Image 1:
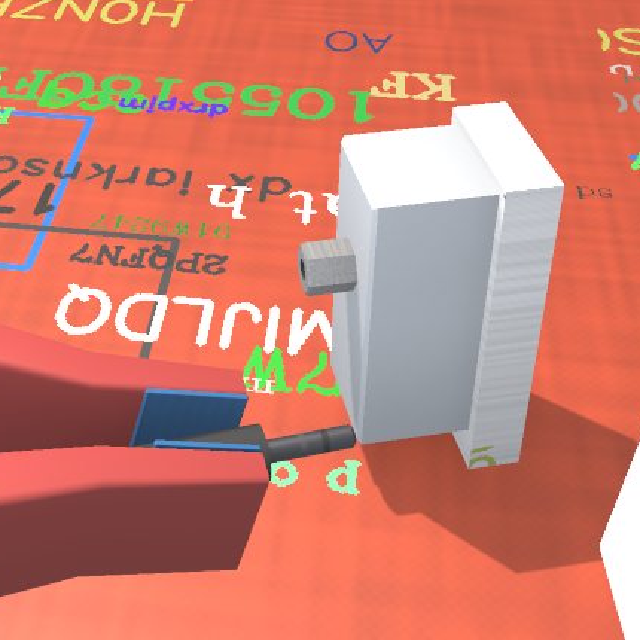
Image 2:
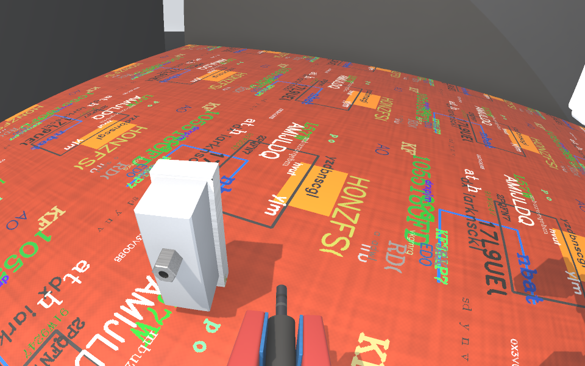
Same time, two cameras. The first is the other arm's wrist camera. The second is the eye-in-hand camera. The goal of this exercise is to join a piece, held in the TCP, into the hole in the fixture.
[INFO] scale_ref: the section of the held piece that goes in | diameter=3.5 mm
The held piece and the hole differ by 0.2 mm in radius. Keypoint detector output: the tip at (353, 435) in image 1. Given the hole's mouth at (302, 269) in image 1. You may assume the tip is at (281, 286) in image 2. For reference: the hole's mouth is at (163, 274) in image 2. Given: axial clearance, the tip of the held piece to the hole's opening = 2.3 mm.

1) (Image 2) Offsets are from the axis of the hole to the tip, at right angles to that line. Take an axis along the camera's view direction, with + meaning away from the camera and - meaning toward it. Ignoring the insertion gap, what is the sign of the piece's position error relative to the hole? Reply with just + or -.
-

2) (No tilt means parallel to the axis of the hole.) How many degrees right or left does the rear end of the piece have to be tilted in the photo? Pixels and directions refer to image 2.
3° left.

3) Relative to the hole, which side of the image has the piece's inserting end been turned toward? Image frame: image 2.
Left
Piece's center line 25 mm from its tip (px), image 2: (280, 353)
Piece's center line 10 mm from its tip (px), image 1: (289, 447)
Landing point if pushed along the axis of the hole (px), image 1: (368, 433)
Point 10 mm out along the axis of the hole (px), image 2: (154, 295)
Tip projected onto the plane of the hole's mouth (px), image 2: (282, 281)
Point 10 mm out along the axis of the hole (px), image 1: (249, 276)
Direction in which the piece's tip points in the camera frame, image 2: [-0.01, -0.57, 0.82]

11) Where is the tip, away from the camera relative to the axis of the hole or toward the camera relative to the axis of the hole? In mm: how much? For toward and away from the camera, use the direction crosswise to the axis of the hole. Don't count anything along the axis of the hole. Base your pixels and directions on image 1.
Toward, 33.4 mm

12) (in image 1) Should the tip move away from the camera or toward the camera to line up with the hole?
Away
